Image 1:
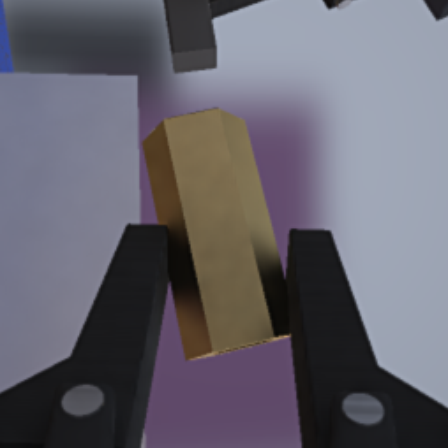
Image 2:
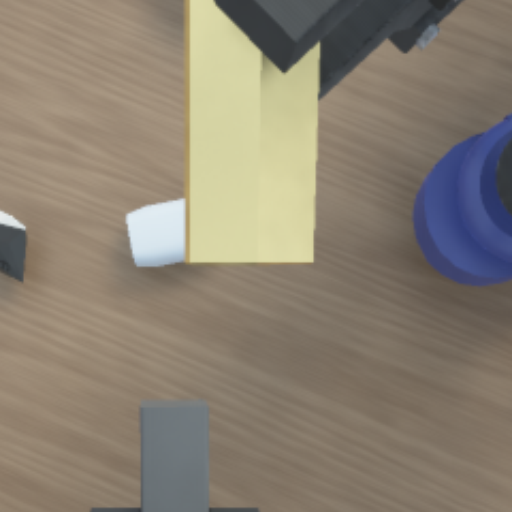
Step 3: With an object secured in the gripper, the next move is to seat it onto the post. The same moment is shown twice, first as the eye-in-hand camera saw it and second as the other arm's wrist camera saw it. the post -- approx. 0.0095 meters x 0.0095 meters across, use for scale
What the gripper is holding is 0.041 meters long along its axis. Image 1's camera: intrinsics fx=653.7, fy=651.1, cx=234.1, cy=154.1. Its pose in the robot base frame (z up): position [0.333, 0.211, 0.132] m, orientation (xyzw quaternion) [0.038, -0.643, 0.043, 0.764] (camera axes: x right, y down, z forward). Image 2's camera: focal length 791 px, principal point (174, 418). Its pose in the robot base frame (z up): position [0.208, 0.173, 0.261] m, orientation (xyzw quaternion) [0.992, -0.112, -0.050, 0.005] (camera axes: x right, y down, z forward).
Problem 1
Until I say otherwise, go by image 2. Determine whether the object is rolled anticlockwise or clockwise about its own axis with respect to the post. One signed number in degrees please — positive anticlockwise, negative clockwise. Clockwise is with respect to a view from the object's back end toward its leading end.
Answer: 2
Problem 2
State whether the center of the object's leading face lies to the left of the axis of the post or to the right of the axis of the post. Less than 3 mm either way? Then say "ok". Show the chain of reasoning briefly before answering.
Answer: Leading end at (246, 264), post at (173, 403)
Gap along the axis ≈ 19.6 mm
Pushed straight on, it lands at (245, 400)
Its miss has a component of 71.9 px to the right
Scale that way ≈ 6.89 px/mm
Offset = 71.9 / 6.89 = 10.4 mm
Final answer: right
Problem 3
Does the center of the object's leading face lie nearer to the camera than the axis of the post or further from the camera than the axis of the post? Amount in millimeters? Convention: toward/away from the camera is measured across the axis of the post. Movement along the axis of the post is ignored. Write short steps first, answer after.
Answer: Image 2: leading end at (246, 264), post at (173, 403)
Image 1: leading end at (193, 129), post at (195, 61)
Let g be the gap along the axis, d the offset away from image 2's camera, and s the offset to the right in image 2
s ≈ 10.4 mm
In image 2 it looks 19.9 mm out along the axis: 0.99 g + 0.11 d - 0.01 s = 19.9
In image 1 it looks -2.4 mm across the axis (right is positive): -0.99 d + 0.12 s = -2.4
Solving: g = 19.8 mm, d = 3.7 mm
Final answer: further, 3.7 mm
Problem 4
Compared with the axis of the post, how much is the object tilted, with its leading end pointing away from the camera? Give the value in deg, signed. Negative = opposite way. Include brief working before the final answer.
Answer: Leading end at (246, 264)
20 mm back along its center line: (248, 118)
If it were straight, that would be at (247, 120)
The difference has a component of 2.4 px nearer to the camera
At about 1.78 px/mm, that's 2.4 / 1.78 = 1.3 mm
Its back end leans asin(1.3 / 20) = 4° that way, so its leading end points further from the camera
Final answer: 4
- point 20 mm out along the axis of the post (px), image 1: (208, 148)
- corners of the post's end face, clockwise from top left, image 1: (171, 53), (217, 47), (216, 68), (173, 73)
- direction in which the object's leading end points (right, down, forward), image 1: [-0.23, -0.92, 0.31]
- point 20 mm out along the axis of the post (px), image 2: (172, 261)
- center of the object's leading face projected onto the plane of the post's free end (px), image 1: (179, 38)
